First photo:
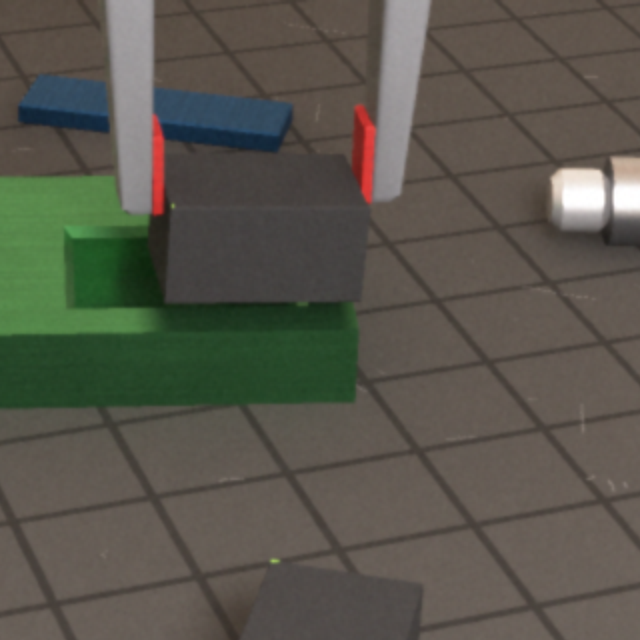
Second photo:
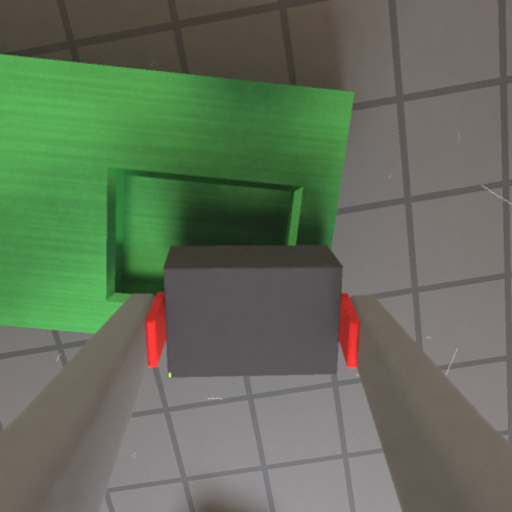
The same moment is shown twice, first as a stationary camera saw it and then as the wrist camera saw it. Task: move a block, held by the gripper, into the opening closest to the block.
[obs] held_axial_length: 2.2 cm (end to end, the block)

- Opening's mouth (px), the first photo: x=183, y=265
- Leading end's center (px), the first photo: x=252, y=273
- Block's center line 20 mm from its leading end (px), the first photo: x=259, y=189
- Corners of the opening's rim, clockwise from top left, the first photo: x=72, y=230, x=284, y=228, x=298, y=301, x=75, y=304
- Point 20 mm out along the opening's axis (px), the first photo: x=183, y=183
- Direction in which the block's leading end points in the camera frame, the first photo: [-0.09, 0.86, 0.51]
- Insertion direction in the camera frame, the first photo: [-0.04, 0.83, 0.55]
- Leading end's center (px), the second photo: x=249, y=294
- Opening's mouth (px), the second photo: x=201, y=245
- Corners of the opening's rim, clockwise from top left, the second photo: x=114, y=175, x=294, y=193, x=280, y=310, x=113, y=295
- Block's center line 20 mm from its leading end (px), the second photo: x=253, y=320
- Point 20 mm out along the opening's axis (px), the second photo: x=194, y=267
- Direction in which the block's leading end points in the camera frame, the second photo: [-0.06, -0.31, 0.95]
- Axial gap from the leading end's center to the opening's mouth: 4.0 mm
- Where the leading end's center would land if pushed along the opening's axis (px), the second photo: x=249, y=290
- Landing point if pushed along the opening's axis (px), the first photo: x=252, y=289
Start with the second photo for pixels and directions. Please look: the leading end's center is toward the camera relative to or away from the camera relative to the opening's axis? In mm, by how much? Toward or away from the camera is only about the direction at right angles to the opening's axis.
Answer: Away, 10.7 mm
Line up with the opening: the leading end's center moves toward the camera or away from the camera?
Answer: Toward
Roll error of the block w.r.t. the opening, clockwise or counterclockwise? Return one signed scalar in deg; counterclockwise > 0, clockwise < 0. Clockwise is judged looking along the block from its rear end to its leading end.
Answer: 5
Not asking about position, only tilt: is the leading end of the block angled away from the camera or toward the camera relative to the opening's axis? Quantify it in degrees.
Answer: Away, 3 degrees
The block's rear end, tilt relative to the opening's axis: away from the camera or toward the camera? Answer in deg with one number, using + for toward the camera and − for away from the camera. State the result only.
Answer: 3
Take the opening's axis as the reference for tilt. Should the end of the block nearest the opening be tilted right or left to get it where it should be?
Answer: right
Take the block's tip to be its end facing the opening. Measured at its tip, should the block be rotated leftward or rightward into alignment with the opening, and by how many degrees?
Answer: Rightward, 3°
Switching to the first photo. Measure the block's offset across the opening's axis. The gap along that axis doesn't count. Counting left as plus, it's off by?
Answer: -15.3 mm
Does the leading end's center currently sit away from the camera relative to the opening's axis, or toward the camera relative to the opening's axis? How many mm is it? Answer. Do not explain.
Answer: Toward, 10.6 mm
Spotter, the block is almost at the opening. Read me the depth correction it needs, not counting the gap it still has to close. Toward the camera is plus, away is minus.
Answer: -10.6 mm
